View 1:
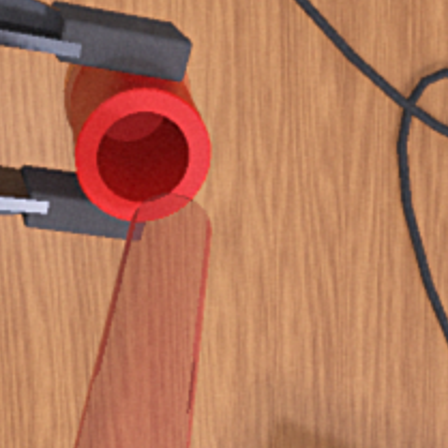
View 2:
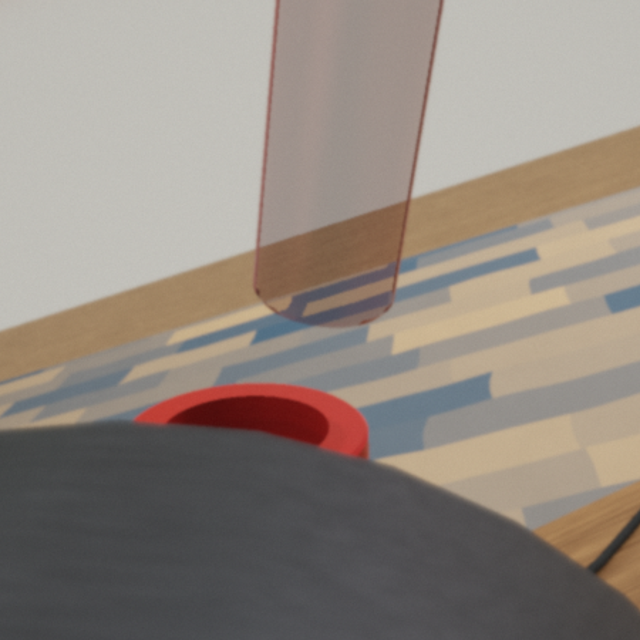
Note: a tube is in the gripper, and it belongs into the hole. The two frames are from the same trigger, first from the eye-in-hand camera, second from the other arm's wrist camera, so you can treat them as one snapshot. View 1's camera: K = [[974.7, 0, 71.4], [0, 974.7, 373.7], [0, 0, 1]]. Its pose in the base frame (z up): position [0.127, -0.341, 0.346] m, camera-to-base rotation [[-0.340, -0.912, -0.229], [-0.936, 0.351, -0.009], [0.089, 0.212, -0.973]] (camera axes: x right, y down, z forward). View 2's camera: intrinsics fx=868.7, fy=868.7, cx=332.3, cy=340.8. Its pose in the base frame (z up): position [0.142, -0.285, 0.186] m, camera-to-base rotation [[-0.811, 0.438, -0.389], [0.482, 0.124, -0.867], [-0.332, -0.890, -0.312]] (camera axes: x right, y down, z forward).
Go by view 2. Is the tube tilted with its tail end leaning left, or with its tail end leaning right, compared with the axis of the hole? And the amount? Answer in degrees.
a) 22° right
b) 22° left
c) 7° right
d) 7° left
c
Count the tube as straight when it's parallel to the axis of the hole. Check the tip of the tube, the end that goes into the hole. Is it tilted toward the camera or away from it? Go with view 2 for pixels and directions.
Away from it
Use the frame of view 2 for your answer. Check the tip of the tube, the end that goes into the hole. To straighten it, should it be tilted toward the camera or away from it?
Toward the camera
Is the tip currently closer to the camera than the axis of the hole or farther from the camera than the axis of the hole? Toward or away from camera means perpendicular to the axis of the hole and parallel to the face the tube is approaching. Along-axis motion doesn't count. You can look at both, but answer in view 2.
farther
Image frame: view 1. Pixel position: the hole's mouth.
[143, 158]
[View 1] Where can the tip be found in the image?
[170, 229]
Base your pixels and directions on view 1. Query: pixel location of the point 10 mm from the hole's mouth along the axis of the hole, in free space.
[147, 174]
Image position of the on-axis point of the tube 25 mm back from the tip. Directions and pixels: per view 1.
[158, 296]
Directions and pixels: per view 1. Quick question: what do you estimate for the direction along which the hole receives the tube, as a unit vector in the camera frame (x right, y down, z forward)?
[-0.02, -0.50, 0.86]
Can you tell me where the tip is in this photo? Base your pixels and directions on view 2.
[322, 297]
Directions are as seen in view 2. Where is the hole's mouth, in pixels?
[244, 428]
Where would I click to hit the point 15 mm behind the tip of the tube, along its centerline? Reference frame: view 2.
[339, 166]
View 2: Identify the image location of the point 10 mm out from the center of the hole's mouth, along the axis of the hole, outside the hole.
[239, 342]
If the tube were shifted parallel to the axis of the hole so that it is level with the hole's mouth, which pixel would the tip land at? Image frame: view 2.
[325, 403]
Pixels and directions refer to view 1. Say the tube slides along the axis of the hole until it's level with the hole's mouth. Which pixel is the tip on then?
[164, 205]
